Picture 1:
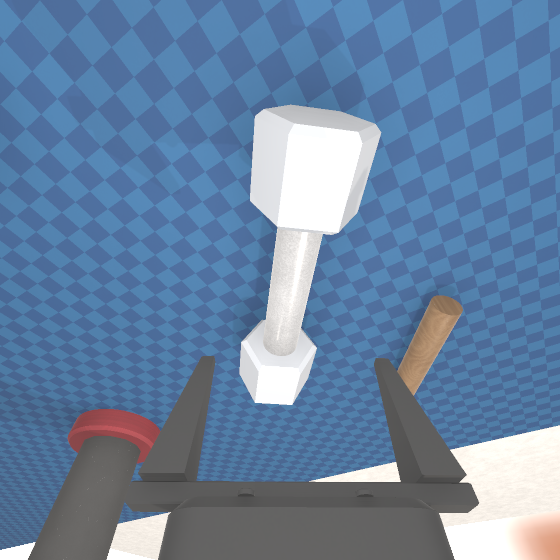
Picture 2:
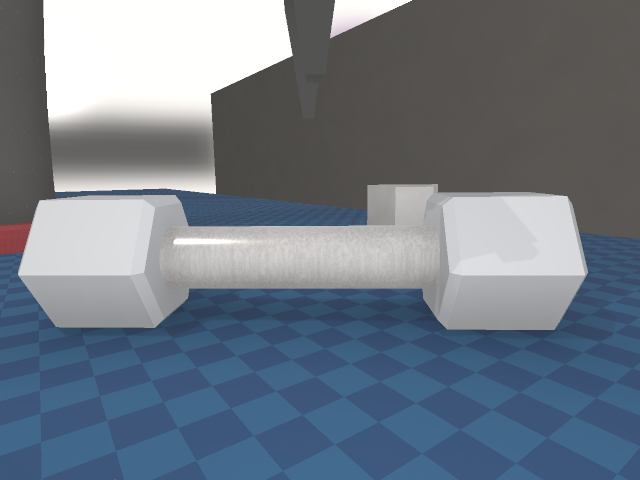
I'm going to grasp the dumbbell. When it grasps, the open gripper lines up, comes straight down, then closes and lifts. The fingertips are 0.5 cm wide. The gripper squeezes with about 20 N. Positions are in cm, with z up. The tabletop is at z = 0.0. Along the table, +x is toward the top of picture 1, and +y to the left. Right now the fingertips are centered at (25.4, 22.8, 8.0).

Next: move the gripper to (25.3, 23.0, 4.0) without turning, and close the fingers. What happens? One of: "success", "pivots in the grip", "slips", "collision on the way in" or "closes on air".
closes on air

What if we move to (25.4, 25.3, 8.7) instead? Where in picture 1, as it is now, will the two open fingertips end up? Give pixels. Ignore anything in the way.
(153, 373) and (321, 375)

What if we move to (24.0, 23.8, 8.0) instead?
(197, 377) and (347, 379)

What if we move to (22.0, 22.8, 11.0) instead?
(213, 465) and (377, 466)

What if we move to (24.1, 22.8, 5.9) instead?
(224, 342) and (360, 344)

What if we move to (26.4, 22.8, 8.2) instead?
(210, 349) and (380, 351)

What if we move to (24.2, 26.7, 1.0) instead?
(174, 282) and (285, 284)

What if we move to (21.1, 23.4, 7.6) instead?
(215, 403) and (347, 404)
